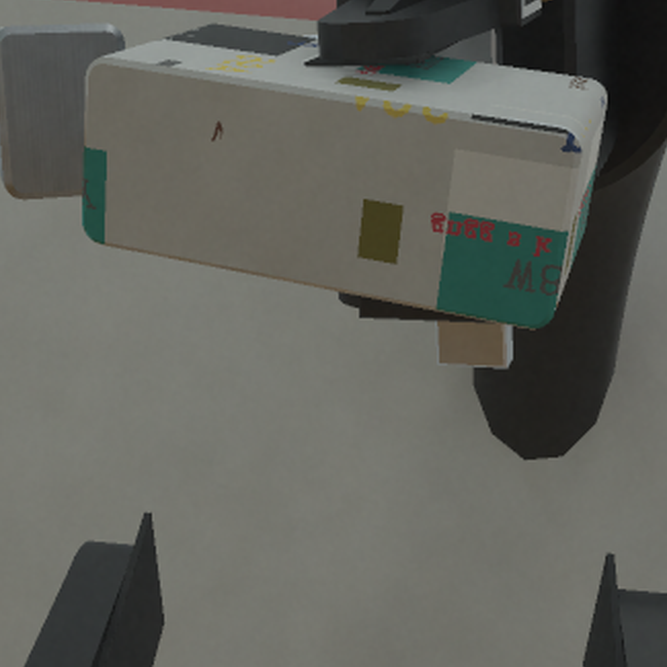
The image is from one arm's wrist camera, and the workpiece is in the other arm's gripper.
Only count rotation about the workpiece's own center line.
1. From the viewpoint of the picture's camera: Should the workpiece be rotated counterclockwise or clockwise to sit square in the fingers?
Counterclockwise
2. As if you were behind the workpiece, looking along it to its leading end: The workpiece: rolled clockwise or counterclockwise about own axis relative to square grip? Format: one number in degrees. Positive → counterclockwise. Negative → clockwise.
10
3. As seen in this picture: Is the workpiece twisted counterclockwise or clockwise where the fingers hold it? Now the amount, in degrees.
Clockwise, 10 degrees
